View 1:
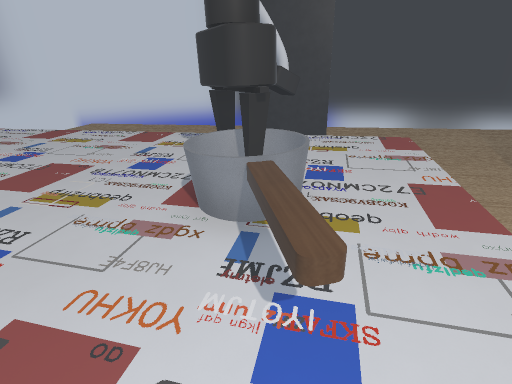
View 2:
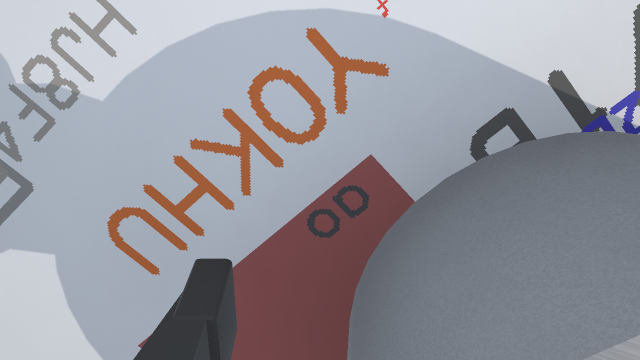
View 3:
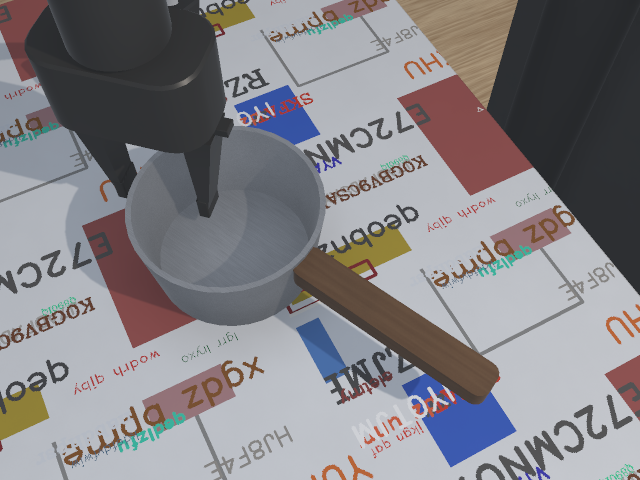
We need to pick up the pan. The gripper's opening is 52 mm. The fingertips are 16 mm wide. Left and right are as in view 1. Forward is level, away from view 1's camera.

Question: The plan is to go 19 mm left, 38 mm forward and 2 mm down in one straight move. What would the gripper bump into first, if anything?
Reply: The pan
